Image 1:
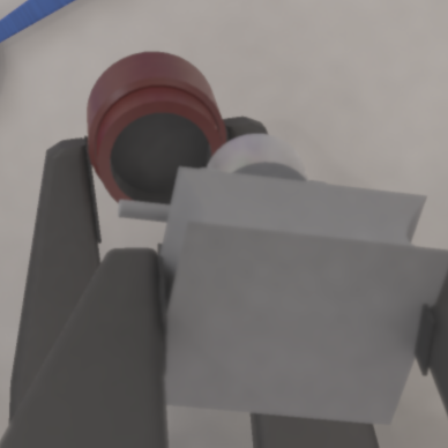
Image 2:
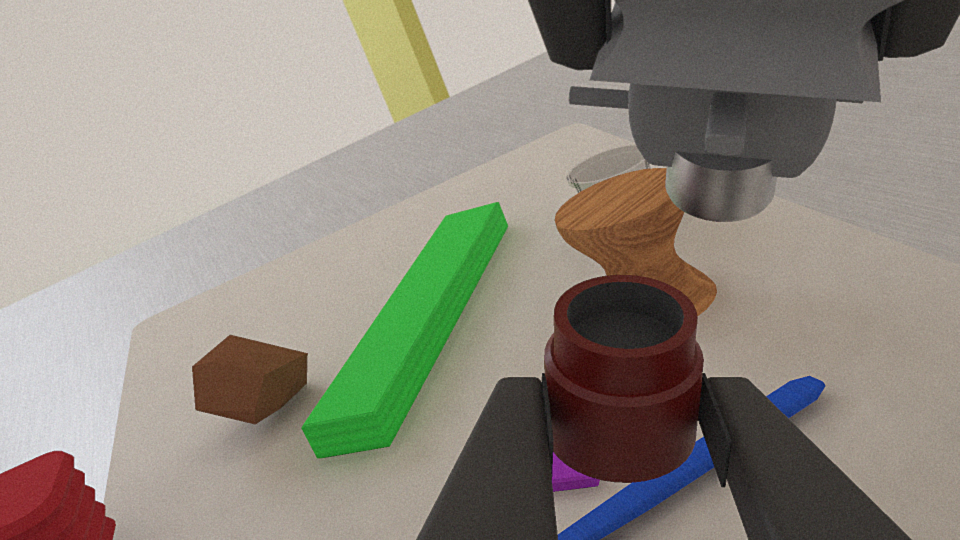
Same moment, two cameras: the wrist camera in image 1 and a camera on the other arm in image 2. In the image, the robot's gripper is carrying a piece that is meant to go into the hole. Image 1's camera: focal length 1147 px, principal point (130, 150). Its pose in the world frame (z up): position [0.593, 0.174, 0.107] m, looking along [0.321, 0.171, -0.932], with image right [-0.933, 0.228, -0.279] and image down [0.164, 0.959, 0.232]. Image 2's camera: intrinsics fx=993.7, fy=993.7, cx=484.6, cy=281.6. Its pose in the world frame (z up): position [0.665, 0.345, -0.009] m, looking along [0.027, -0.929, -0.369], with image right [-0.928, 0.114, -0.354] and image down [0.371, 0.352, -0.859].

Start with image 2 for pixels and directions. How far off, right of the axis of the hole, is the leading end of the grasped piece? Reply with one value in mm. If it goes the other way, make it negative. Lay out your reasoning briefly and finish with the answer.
Tip at (719, 190), hole at (625, 313)
Gap along the axis ≈ 18.4 mm
Pushed straight in, it lands at (708, 296)
Its miss has a component of 81.9 px right
Scale that way ≈ 6.71 px/mm
Offset = 81.9 / 6.71 = 12.2 mm
=> 12.2
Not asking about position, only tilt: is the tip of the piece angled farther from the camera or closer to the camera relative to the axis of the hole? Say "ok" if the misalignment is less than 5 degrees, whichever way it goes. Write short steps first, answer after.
If it were straight, the piece would be seen about 62° from end-on
It's seen about 54° from end-on
Its back end leans 62 - 54 = 8° closer to the camera, so its tip points farther from the camera
=> farther
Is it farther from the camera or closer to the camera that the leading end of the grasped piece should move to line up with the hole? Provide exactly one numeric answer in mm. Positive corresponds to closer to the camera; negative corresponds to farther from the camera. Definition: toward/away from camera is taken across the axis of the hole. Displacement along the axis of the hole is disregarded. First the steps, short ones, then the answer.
Image 2: tip at (719, 190), hole at (625, 313)
Image 1: tip at (253, 174), hole at (161, 160)
Let g be the gap along the axis, d the offset away from image 2's camera, and s the offset to the right in image 2
s ≈ 12.2 mm
In image 2 it looks 18.2 mm out along the axis: 0.82 g + 0.58 d - 0.03 s = 18.2
In image 1 it looks 5.0 mm out along the axis: 0.39 g - 0.88 d + 0.26 s = 5.0
Solving: g = 18.4 mm, d = 6.1 mm
=> 6.1
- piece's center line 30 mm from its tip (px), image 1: (286, 294)
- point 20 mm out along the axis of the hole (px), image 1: (171, 210)
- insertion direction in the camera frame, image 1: [-0.05, -0.38, 0.93]
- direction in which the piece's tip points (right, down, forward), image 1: [-0.05, -0.50, 0.86]
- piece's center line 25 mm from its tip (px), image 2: (738, 30)
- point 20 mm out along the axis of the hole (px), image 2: (630, 196)
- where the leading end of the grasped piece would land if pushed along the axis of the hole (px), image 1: (236, 131)
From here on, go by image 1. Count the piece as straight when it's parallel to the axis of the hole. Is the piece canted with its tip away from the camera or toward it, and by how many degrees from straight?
Tip toward the camera, 8°
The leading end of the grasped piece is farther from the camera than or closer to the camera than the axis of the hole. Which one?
closer
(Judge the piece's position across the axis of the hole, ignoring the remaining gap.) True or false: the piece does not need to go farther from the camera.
False
